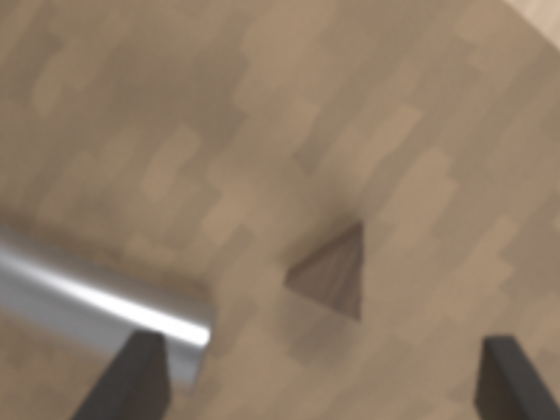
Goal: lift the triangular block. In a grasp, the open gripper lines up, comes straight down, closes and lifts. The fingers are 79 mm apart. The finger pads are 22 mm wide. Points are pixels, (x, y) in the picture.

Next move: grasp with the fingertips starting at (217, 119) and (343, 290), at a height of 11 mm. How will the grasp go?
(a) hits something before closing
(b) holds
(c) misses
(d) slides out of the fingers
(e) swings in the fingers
a
